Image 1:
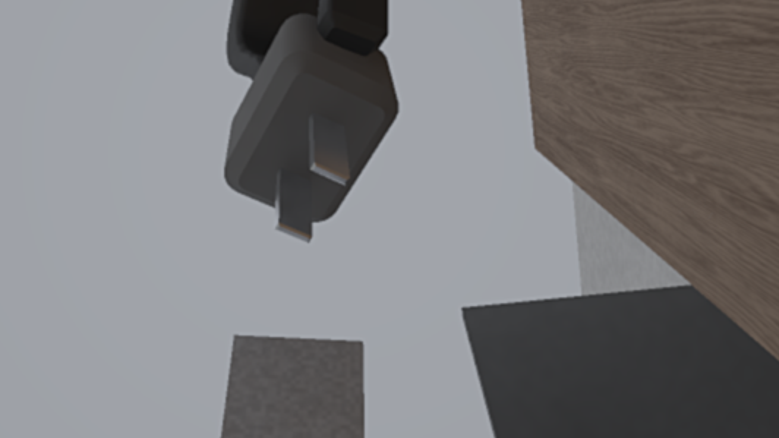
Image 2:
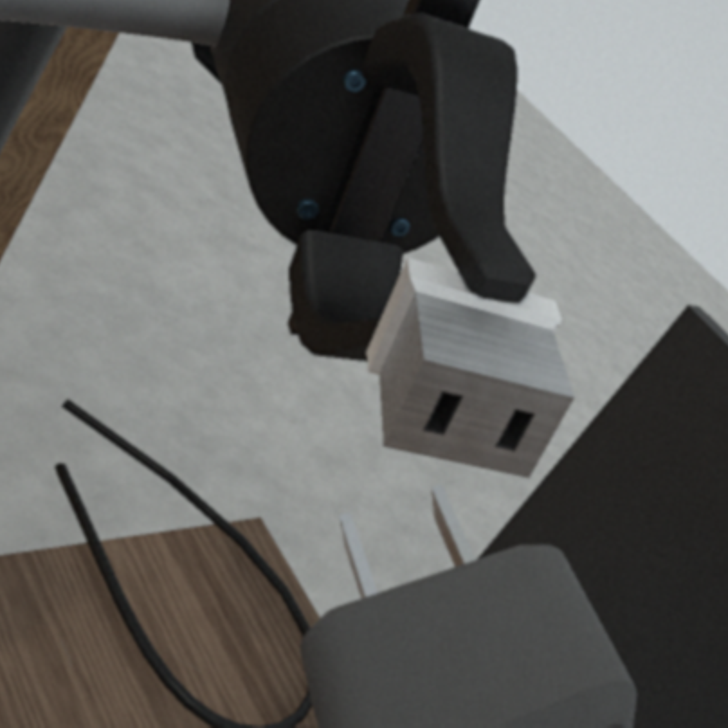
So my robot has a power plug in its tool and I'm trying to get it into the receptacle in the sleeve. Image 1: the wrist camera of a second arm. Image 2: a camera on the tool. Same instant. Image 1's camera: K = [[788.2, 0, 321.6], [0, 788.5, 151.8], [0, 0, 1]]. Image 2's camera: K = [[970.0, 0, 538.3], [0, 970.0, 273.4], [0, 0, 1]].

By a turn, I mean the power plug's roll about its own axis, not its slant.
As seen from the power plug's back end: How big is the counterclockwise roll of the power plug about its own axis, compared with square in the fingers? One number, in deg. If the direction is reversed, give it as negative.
3

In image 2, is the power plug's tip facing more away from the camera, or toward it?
Away

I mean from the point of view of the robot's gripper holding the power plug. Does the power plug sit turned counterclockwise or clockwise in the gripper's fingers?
Counterclockwise

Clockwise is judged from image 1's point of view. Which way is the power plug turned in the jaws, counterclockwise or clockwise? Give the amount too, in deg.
Clockwise, 3°
